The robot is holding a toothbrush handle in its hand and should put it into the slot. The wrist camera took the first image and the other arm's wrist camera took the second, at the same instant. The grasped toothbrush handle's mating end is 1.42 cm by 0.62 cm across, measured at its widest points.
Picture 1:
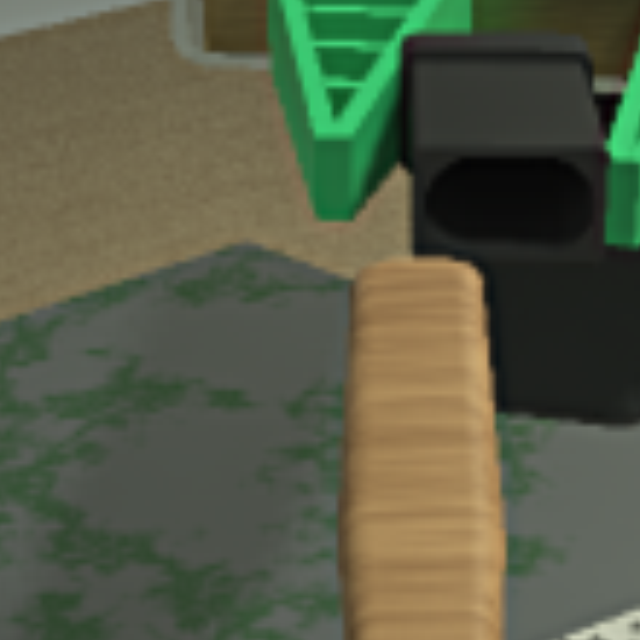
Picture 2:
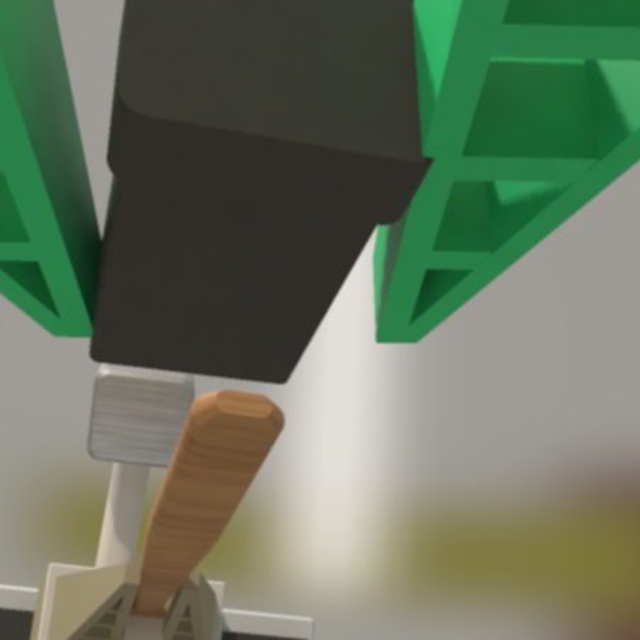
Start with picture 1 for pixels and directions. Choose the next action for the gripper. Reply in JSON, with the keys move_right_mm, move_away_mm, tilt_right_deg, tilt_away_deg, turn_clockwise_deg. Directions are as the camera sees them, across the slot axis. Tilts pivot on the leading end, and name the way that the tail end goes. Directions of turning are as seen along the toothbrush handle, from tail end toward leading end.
{"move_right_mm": 11.5, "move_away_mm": 3.1, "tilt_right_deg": 1, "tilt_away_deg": -1, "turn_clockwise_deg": 2}

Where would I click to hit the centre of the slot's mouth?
(510, 205)

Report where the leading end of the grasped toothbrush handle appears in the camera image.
(416, 274)

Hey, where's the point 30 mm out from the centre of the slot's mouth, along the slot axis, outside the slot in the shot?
(526, 305)

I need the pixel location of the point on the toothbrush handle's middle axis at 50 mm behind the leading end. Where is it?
(420, 511)

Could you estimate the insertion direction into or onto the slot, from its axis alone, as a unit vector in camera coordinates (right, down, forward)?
[-0.08, -0.61, 0.79]

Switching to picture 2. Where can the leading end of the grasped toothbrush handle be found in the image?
(244, 403)

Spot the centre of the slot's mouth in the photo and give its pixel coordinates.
(193, 317)

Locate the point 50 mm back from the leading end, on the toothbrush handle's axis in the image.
(188, 519)

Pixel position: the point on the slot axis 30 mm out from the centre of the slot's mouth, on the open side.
(157, 418)

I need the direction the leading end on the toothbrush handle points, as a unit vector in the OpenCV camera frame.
[0.24, -0.45, -0.86]

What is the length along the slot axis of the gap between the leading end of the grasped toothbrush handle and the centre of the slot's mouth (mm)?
25.4 mm

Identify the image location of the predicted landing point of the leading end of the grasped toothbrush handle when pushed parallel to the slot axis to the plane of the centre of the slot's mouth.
(288, 317)

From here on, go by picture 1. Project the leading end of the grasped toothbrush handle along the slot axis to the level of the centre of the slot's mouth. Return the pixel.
(413, 192)
